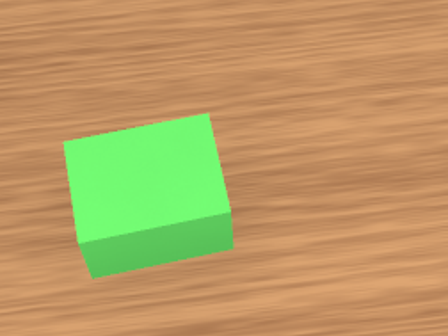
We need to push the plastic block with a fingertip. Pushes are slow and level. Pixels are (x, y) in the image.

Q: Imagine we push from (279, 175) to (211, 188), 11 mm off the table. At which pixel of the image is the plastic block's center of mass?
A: (150, 196)

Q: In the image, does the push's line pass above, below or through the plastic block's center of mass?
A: Through it

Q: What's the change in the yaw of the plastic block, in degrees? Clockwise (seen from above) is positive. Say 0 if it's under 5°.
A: 0
